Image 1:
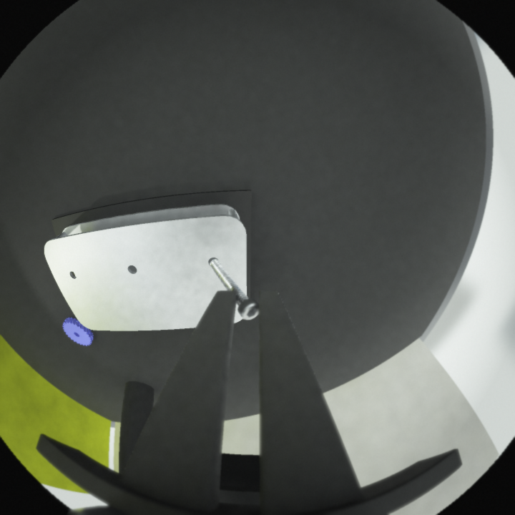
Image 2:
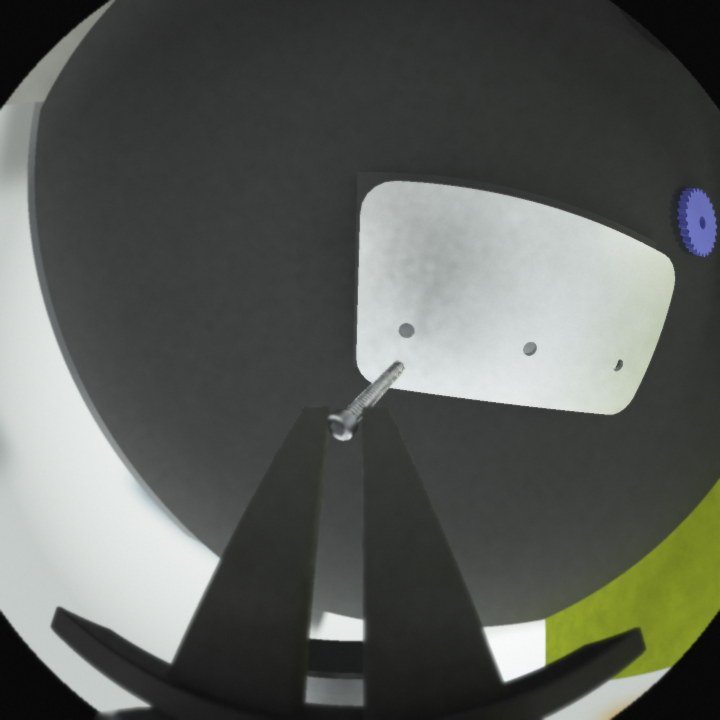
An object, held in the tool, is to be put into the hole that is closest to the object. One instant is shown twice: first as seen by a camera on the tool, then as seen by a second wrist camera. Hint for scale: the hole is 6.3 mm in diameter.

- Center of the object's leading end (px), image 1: (214,263)
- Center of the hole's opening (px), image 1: (213,262)
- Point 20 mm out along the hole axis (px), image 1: (215,282)
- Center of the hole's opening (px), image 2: (406,330)
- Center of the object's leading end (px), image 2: (399,366)
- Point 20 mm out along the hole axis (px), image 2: (401,353)
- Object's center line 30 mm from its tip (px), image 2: (353,413)
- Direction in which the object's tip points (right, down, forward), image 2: [0.51, -0.40, 0.76]
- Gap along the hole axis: 15 mm
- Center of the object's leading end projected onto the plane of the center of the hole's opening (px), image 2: (403,348)
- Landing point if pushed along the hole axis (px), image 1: (213,250)

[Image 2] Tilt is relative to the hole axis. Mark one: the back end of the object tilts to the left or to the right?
left

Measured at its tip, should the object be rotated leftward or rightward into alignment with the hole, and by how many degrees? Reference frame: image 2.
Leftward, 17.6°

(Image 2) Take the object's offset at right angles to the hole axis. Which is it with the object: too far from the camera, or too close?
Too far from the camera, 8 mm.

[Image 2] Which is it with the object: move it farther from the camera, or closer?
Move it closer to the camera, 8 mm.
